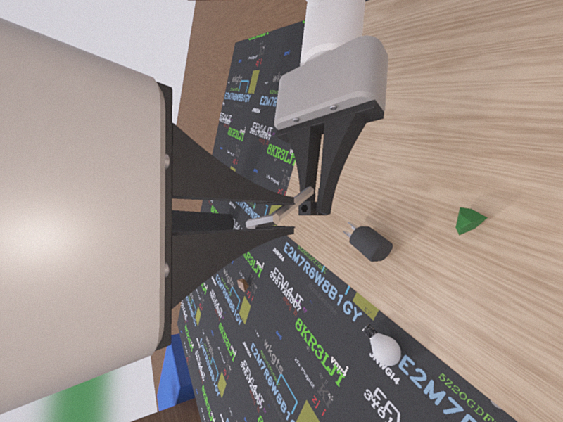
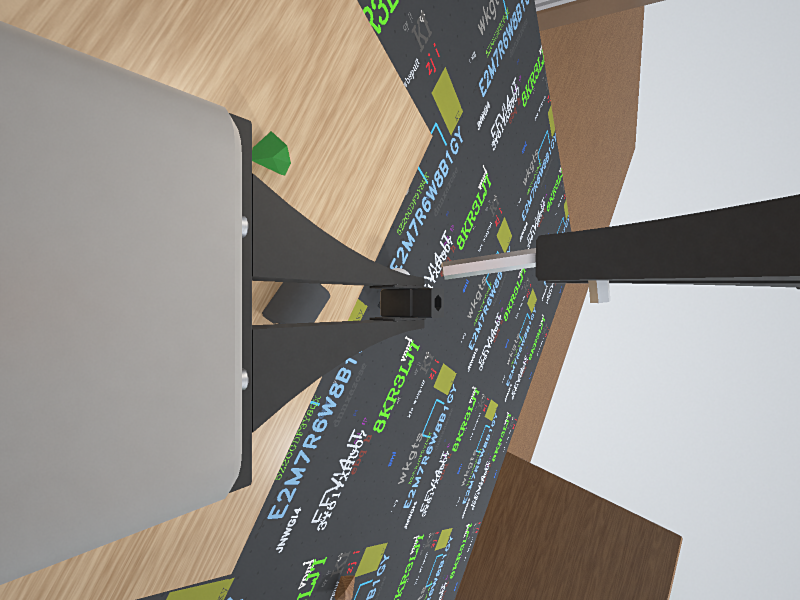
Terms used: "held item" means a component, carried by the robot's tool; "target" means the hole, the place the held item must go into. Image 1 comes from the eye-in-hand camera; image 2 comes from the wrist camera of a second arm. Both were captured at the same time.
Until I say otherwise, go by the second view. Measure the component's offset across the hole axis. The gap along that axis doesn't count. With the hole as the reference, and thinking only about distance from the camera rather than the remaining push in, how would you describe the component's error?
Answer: Closer to the camera than the target

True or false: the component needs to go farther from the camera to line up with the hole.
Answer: True

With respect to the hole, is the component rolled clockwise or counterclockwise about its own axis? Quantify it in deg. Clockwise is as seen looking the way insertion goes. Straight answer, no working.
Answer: counterclockwise, 9°

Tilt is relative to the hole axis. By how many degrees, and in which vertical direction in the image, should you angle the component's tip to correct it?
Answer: 6° up

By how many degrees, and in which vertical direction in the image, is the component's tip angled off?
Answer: 6° down

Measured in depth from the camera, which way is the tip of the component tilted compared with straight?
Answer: Toward the camera

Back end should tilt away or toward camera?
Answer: toward
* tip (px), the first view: [310, 190]
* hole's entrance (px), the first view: [304, 208]
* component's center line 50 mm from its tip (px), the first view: [269, 221]
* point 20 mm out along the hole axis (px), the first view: [286, 207]
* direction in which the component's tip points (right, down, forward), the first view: [0.51, -0.39, 0.76]
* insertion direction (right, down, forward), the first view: [0.67, 0.01, 0.74]
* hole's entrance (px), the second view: [438, 302]
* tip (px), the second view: [442, 271]
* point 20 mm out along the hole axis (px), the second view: [490, 302]
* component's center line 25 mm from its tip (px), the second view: [519, 259]
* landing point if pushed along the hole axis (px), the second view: [422, 272]
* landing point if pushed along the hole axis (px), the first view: [316, 191]

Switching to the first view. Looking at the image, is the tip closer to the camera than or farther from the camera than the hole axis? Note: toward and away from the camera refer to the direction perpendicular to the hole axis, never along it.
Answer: closer

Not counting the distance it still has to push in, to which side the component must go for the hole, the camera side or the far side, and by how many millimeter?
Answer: To the far side, 9 mm.
